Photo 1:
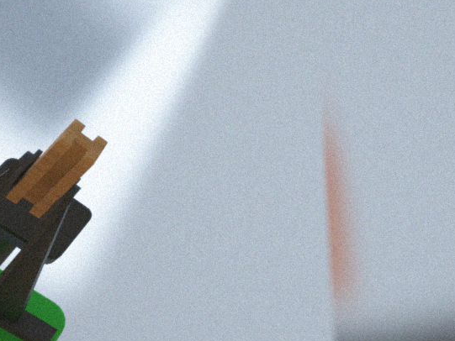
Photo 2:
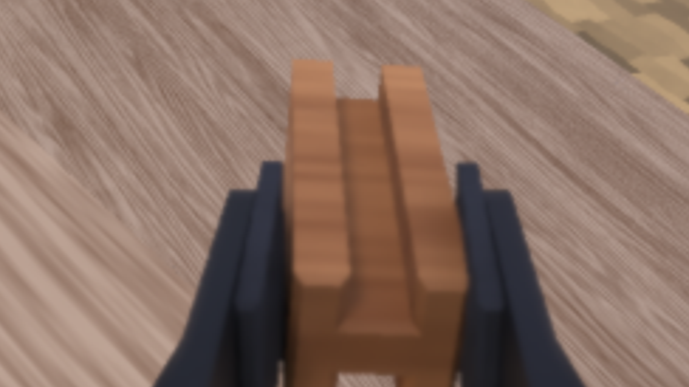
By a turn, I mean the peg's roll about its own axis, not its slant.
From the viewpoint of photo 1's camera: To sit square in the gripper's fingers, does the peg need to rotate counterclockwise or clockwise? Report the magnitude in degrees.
5.6 deg clockwise
